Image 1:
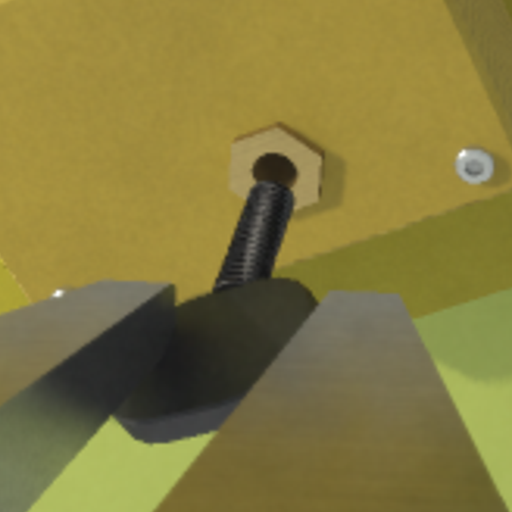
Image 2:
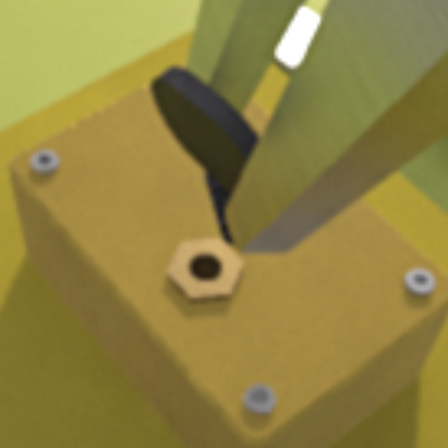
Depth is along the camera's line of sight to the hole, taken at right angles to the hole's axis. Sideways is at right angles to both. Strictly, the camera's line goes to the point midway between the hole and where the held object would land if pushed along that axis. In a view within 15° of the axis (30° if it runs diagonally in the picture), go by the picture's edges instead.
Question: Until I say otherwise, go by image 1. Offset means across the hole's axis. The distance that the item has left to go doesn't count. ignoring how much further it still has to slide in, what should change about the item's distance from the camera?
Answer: make it farther

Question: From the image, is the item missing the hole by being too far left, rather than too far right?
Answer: No

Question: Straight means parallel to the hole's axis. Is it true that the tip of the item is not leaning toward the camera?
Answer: No

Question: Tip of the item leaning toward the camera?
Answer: Yes

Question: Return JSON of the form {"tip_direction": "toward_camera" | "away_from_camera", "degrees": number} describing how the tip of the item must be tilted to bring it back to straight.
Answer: {"tip_direction": "away_from_camera", "degrees": 11}
